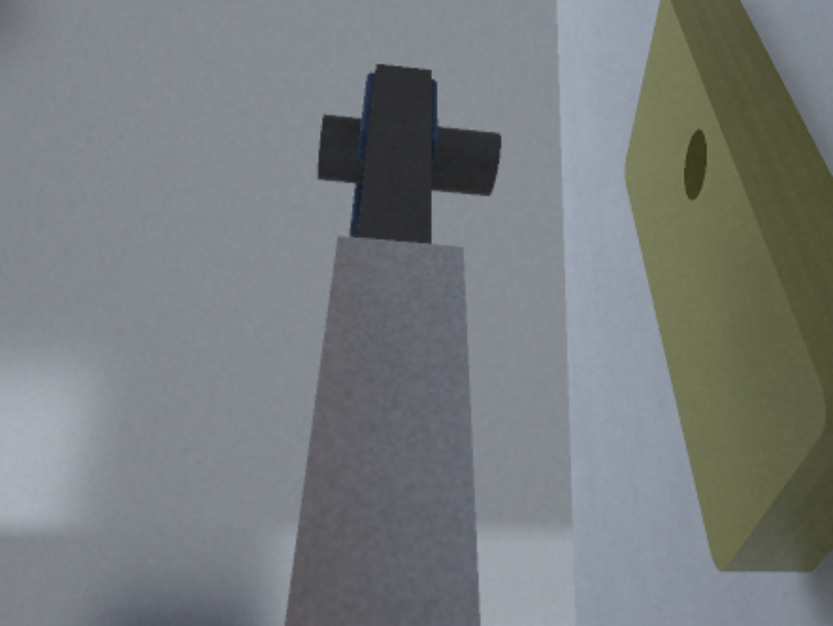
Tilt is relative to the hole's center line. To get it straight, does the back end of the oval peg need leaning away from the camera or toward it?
Away from the camera
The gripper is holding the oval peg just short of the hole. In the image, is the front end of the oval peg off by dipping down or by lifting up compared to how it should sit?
down
